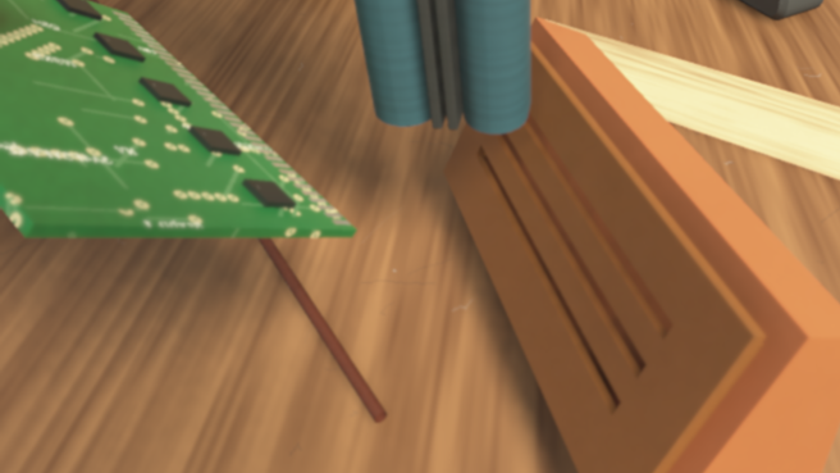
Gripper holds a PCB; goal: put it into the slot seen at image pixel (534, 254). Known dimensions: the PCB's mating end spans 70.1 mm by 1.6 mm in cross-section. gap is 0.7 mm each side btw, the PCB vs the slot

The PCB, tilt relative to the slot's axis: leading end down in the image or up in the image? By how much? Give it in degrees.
up, 1°
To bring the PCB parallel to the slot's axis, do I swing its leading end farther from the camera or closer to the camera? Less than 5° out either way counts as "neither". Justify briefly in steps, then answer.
If it were straight, the PCB would be seen about 81° from end-on
It's seen about 48° from end-on
Its back end leans 81 - 48 = 33° closer to the camera, so its leading end points farther from the camera
So: closer
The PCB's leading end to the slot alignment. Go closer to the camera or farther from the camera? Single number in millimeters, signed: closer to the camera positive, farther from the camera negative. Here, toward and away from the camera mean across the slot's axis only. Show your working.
Leading end at (230, 115), slot at (534, 254)
Gap along the axis ≈ 50.5 mm
Pushed straight in, it lands at (480, 162)
Its miss has a component of 66.9 px farther from the camera
Scale that way ≈ 2.42 px/mm
Offset = 66.9 / 2.42 = 27.6 mm
So: 27.6
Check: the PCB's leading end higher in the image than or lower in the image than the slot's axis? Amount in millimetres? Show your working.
Leading end at (230, 115), slot at (534, 254)
Gap along the axis ≈ 50.5 mm
Pushed straight in, it lands at (480, 162)
Its miss has a component of 82.8 px up in the image
Scale that way ≈ 4.86 px/mm
Offset = 82.8 / 4.86 = 17.0 mm
So: higher, 17.0 mm
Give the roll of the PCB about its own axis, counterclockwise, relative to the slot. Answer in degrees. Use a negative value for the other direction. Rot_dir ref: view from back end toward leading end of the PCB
5
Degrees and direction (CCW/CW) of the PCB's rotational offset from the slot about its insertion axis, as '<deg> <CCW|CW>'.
5 CCW
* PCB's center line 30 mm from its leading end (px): (50, 78)
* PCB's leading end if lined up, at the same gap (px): (240, 225)
